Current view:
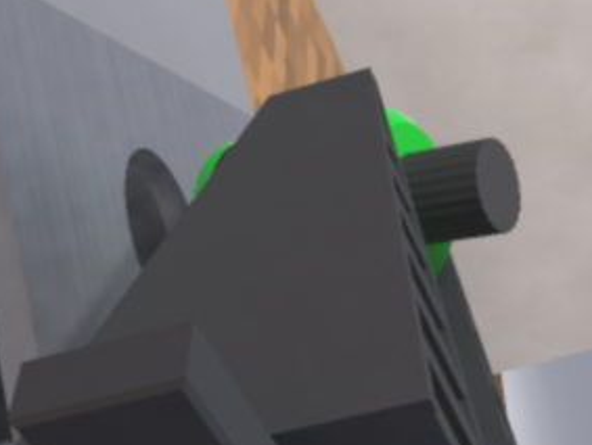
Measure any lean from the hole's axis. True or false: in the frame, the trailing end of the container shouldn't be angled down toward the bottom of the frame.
True

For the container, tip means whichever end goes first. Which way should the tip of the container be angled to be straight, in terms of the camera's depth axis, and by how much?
Toward the camera, 20°

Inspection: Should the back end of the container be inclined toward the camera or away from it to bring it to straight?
The back end should be inclined 20° away from the camera.

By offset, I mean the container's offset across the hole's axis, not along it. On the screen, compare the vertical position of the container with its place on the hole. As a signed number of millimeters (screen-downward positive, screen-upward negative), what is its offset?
+1.7 mm

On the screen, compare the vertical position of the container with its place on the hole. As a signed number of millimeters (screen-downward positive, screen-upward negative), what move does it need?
-1.7 mm

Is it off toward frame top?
No
